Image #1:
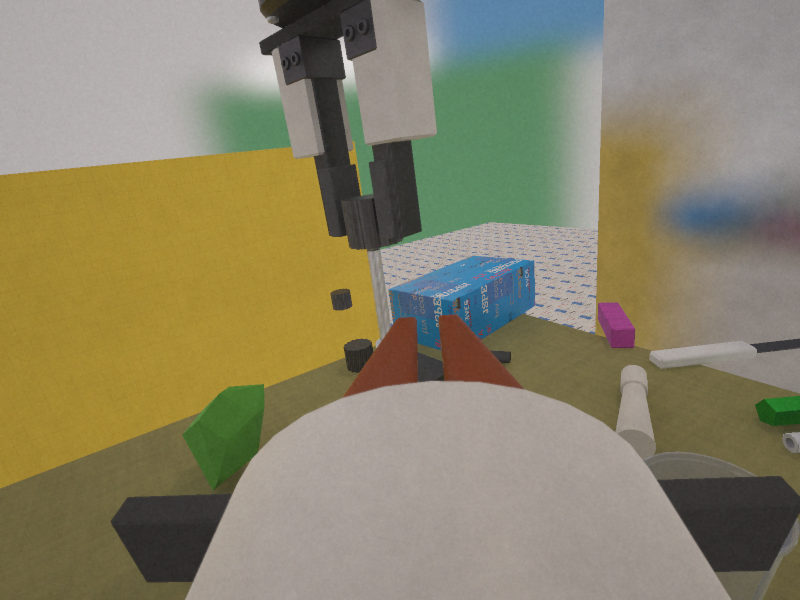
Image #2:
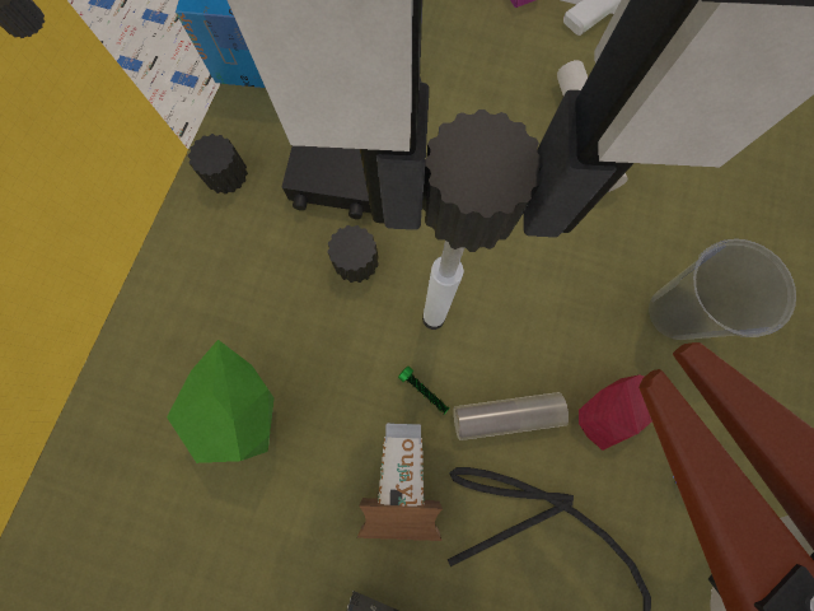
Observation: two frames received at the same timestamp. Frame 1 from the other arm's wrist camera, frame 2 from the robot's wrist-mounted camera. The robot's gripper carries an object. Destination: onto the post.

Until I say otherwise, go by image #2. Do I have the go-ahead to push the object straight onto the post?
No. Shift the object 1.2 mm left and 1.6 mm to the near side. Then push it straight on.
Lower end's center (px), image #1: [376, 243]
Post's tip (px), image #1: [373, 248]
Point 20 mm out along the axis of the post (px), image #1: [367, 209]
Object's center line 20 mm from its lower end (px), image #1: [370, 203]
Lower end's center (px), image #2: [470, 205]
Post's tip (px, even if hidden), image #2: [463, 213]
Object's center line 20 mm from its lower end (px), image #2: [481, 169]
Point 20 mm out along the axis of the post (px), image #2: [474, 178]
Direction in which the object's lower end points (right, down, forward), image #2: [0.00, 0.22, 0.97]
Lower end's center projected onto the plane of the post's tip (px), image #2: [469, 209]
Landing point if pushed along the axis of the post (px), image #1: [377, 248]
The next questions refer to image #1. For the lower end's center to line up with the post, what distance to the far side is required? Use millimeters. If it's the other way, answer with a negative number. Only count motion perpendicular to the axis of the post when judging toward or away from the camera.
0.3
